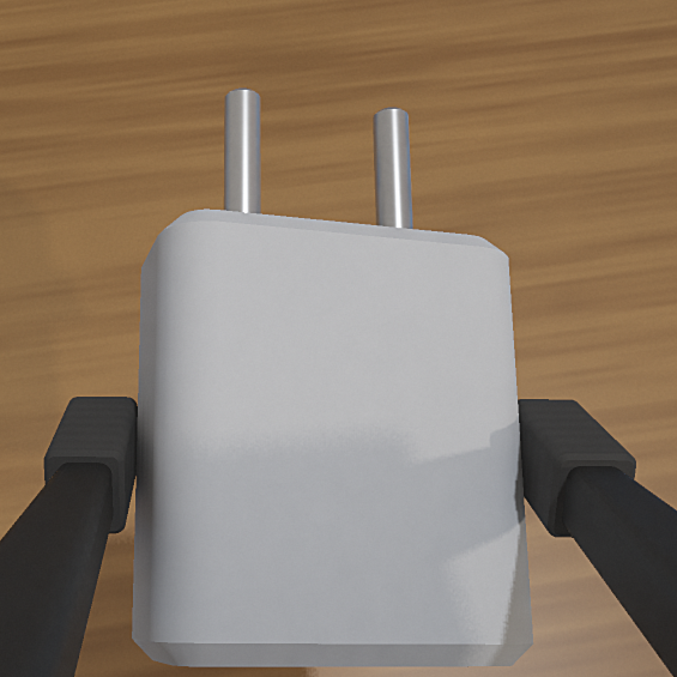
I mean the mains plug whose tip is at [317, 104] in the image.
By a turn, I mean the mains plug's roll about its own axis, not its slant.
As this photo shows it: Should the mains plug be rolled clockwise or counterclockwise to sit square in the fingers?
Counterclockwise
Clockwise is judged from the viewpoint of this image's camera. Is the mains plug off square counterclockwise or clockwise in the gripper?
Clockwise
